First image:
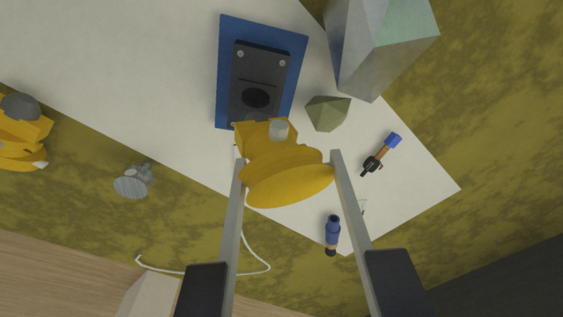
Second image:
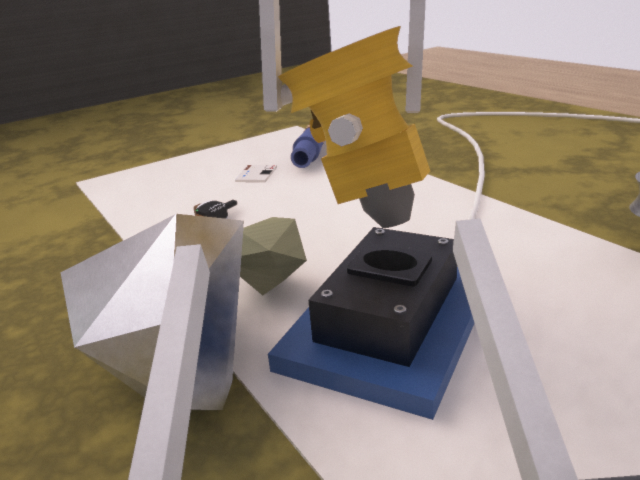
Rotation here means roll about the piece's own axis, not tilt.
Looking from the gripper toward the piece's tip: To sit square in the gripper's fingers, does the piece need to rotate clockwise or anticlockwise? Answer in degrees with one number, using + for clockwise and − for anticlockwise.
-13.8
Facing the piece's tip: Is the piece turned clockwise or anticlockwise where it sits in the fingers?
anticlockwise
